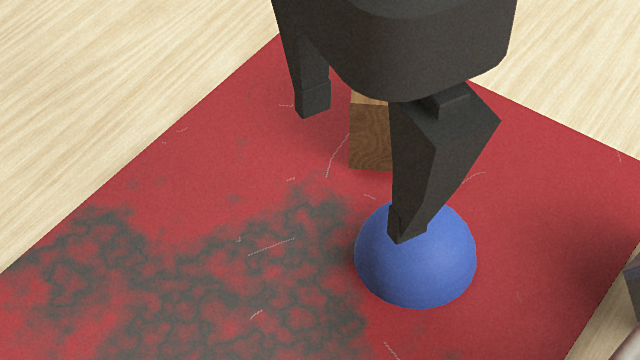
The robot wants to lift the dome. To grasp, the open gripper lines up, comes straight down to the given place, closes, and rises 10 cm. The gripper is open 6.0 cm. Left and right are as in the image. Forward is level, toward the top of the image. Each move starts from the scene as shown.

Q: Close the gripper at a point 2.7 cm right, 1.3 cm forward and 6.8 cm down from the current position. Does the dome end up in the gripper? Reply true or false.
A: true

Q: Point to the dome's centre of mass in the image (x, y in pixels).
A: (416, 243)

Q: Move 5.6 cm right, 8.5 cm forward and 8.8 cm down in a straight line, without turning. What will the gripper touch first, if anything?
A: The cube
